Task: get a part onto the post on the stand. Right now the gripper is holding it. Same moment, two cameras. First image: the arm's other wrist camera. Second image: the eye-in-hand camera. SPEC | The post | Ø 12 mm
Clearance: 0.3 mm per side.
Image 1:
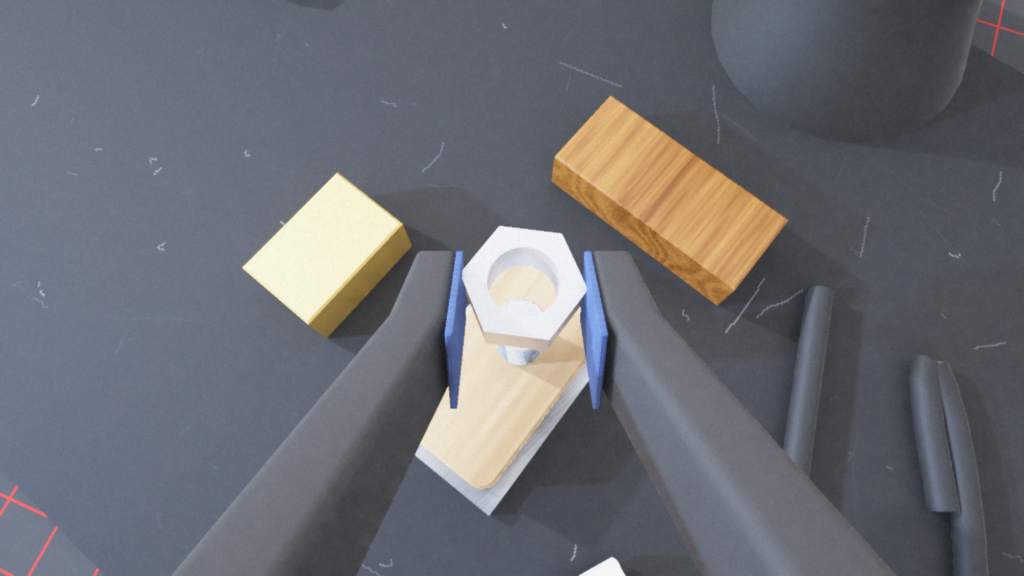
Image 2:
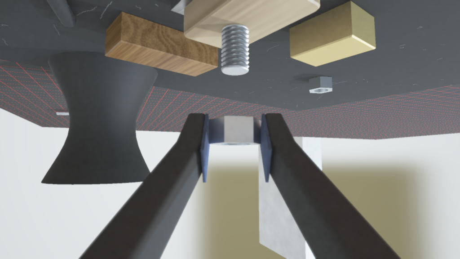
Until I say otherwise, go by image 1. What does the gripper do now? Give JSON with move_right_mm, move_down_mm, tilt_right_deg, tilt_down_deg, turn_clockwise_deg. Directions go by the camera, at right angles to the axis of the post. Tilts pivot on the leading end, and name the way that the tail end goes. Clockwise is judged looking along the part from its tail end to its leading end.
{"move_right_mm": 0.0, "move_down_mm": 0.0, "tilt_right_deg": 0, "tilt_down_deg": 0, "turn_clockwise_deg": 0}
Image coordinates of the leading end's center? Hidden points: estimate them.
[522, 297]
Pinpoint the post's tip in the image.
[521, 324]
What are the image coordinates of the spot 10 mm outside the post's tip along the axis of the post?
[521, 312]
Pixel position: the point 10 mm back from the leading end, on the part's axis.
[523, 281]
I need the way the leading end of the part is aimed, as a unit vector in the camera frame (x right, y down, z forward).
[0.00, 0.29, 0.96]
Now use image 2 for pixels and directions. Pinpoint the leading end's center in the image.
[235, 119]
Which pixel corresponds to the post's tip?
[235, 71]
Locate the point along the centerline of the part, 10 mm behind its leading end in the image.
[235, 143]
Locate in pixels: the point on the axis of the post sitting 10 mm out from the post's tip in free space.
[235, 94]
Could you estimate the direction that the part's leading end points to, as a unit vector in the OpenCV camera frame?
[0.00, -0.99, 0.12]
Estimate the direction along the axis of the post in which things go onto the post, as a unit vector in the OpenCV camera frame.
[0.00, -0.99, 0.11]
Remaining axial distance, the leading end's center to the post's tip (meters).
0.021 m
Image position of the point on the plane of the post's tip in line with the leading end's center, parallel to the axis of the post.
[235, 71]
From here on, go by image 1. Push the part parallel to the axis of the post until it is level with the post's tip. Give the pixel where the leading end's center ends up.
[521, 324]
